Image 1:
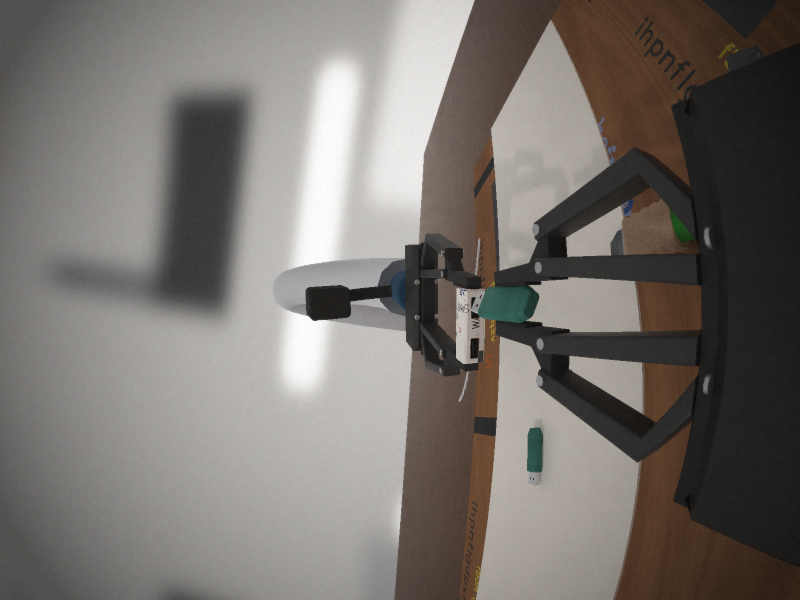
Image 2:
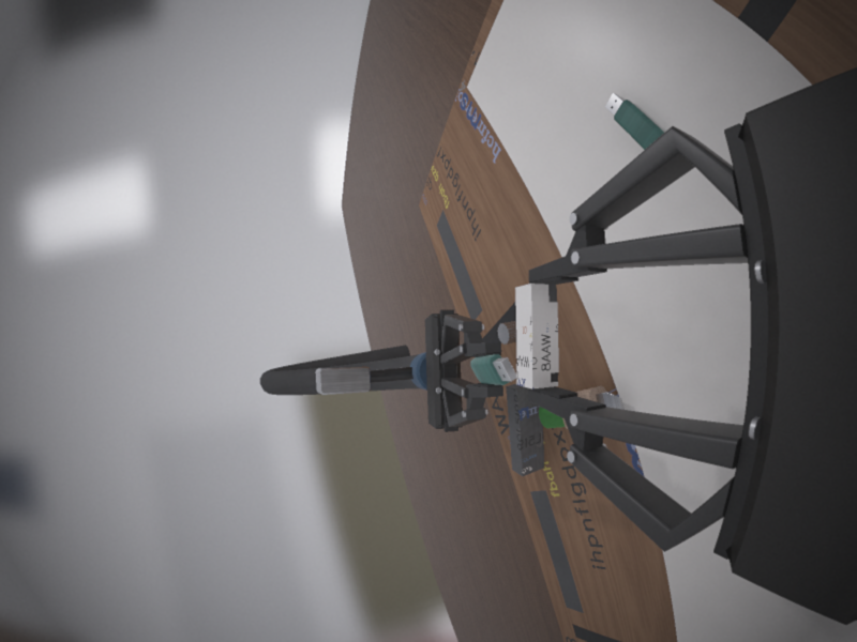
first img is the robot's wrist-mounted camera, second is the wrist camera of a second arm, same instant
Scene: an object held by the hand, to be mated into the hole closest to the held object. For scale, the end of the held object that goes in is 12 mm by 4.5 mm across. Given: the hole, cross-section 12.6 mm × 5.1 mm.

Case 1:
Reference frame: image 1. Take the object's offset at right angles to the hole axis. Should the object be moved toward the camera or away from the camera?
away from the camera
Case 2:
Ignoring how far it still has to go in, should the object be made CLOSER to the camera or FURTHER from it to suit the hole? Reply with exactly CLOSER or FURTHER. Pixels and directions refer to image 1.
FURTHER
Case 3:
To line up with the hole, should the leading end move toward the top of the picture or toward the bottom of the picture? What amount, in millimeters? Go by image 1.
3.4 mm down
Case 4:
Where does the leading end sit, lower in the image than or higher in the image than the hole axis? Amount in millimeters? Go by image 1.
3.4 mm higher
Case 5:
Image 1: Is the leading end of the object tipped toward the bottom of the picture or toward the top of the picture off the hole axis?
Down
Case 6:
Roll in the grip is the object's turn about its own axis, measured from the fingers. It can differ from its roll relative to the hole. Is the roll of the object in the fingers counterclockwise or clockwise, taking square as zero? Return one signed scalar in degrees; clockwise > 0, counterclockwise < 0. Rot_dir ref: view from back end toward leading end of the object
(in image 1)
27
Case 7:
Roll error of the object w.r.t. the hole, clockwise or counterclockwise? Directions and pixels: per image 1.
Clockwise
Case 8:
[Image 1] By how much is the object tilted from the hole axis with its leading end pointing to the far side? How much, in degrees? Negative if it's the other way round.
-2
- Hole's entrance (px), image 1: (475, 308)
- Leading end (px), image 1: (477, 302)
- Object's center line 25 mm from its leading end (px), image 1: (499, 303)
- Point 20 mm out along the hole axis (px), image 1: (489, 312)
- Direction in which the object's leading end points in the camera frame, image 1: [-0.27, 0.01, 0.96]
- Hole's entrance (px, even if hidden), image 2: (527, 360)
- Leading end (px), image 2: (509, 369)
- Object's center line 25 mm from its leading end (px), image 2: (492, 370)
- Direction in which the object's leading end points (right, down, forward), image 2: [0.21, -0.16, -0.97]
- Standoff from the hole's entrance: 11.9 mm
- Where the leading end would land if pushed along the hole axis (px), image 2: (520, 371)
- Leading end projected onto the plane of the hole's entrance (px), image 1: (469, 300)
